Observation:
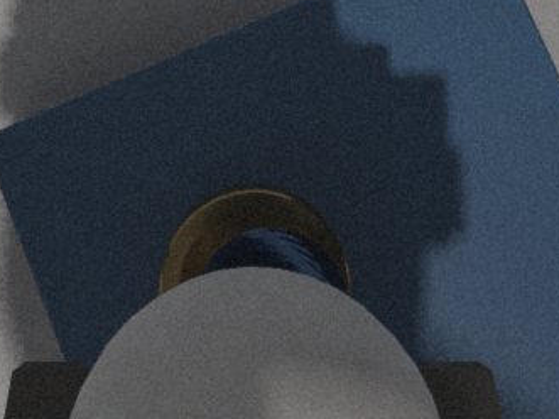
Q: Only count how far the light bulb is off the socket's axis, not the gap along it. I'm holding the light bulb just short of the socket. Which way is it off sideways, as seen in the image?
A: Right.
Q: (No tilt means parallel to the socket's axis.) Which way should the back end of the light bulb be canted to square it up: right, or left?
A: It should be canted right.
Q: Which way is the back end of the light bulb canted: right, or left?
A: It's canted left.
